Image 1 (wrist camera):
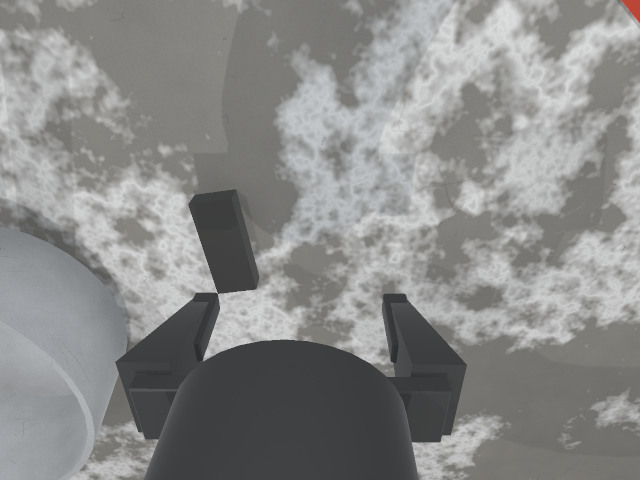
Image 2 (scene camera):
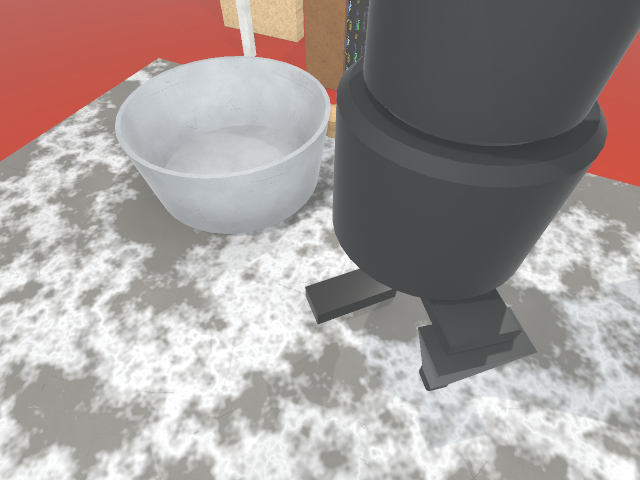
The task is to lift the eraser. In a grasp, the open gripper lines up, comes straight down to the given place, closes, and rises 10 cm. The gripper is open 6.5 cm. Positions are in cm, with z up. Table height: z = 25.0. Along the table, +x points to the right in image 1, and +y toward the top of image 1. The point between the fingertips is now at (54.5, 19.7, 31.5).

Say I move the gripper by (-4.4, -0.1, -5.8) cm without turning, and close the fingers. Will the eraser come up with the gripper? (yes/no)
yes

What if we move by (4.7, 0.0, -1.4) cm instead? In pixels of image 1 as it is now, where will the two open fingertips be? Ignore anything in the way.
(337, 282) and (490, 282)

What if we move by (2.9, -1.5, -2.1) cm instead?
(295, 300) and (437, 300)

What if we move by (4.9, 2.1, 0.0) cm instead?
(342, 257) and (516, 258)

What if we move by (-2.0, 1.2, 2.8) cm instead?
(136, 323) and (333, 324)

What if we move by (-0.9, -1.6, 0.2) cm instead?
(201, 335) and (358, 336)

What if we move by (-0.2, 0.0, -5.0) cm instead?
(237, 239) and (367, 239)

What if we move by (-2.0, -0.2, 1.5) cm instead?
(156, 329) and (331, 331)

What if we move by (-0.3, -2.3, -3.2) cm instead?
(233, 297) and (365, 298)
